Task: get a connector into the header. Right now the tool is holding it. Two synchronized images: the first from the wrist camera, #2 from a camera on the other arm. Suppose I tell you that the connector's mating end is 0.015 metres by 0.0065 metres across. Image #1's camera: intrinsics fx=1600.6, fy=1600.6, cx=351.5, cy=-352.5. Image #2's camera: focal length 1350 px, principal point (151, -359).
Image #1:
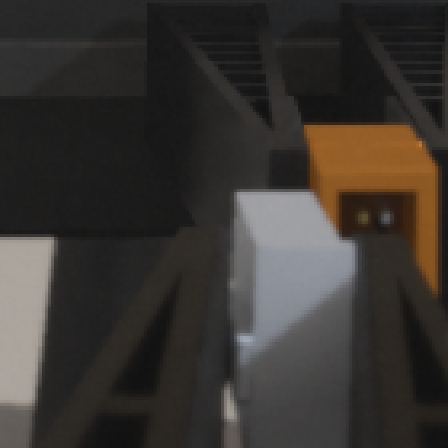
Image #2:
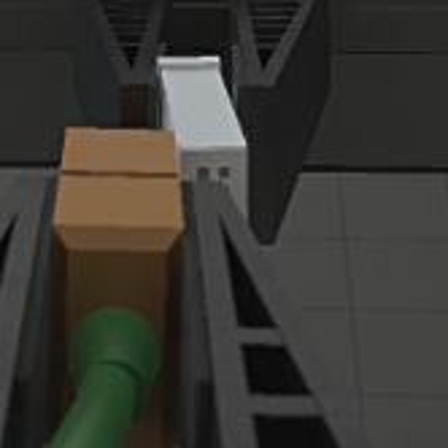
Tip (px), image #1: (269, 282)
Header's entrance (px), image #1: (377, 282)
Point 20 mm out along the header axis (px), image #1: (403, 355)
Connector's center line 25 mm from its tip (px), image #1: (301, 369)
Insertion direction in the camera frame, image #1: [-0.08, 0.13, 0.99]
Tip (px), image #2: (213, 224)
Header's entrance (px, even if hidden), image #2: (118, 226)
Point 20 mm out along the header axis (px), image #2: (120, 151)
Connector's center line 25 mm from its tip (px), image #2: (188, 129)
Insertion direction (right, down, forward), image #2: [0.01, -0.01, -1.00]
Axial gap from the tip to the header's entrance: 0.5 mm
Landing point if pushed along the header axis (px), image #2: (213, 226)
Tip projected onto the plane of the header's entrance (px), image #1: (269, 281)
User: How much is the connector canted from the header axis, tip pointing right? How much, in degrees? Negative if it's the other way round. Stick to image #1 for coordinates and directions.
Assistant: -3
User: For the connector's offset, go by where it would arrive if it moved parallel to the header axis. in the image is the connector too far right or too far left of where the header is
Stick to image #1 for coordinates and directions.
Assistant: too far left
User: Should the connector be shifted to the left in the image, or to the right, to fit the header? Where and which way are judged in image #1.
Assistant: It should be shifted to the right.
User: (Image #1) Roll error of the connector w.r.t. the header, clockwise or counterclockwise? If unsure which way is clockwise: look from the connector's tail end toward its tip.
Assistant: Clockwise
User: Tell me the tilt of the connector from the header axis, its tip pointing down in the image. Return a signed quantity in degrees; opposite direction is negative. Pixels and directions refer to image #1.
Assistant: 1
